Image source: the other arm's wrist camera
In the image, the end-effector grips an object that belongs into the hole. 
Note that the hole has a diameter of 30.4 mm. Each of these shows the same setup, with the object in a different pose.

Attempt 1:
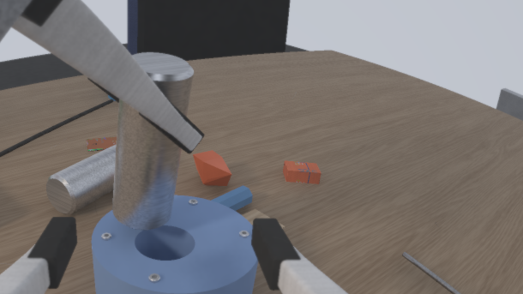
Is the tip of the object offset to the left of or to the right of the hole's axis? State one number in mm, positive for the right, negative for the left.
-12
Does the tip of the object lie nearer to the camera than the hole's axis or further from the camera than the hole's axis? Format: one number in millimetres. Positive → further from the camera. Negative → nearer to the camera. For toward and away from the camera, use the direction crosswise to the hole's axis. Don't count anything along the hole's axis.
12

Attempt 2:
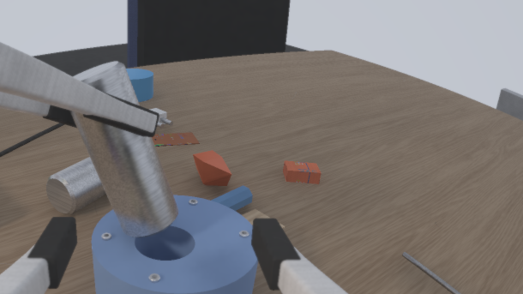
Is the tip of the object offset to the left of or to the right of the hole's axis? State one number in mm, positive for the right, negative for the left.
-7
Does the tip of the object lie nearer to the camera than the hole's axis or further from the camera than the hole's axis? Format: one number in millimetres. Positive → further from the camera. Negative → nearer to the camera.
7

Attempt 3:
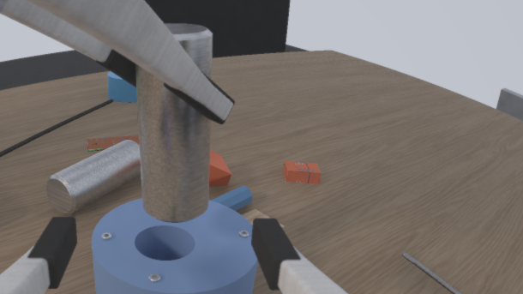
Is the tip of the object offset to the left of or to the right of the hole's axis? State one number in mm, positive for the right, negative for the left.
5
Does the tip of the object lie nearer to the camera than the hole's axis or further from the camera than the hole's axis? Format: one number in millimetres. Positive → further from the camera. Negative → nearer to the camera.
-7

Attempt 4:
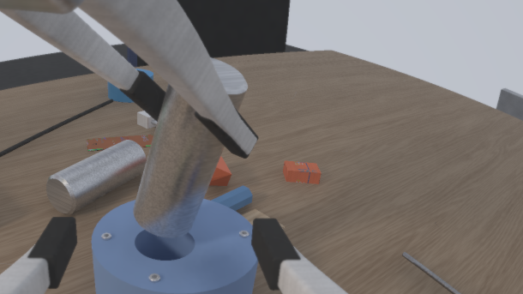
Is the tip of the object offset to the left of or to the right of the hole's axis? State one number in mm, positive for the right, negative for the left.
-1
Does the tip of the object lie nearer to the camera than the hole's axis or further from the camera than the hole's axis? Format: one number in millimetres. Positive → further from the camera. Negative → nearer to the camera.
2

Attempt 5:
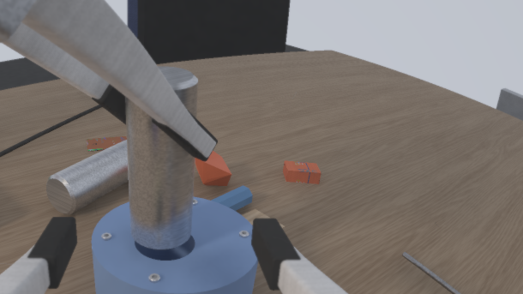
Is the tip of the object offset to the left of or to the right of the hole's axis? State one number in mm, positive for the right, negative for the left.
-2
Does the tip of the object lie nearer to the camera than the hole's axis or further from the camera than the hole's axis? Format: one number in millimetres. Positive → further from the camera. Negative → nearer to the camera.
1

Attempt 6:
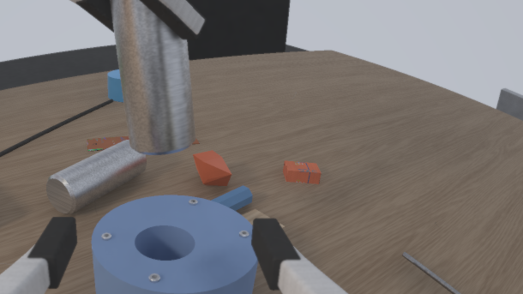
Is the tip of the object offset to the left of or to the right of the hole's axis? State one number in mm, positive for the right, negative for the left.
-2
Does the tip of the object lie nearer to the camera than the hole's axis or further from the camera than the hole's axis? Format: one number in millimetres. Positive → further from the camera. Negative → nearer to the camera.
5

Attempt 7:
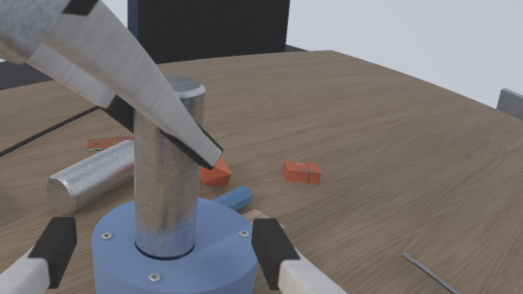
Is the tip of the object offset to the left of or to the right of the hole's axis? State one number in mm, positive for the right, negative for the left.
0
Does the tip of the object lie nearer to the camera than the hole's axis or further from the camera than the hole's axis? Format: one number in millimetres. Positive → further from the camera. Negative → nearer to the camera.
0

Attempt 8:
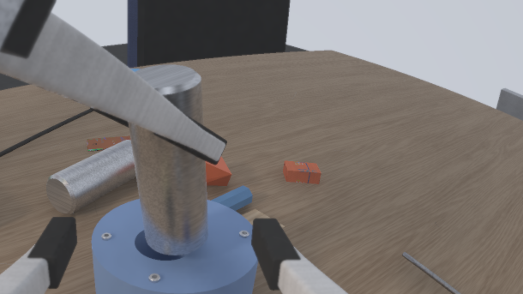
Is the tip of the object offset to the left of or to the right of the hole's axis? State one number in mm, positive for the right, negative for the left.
6
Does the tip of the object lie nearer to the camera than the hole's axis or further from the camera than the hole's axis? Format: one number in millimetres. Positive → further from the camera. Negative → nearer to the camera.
-6
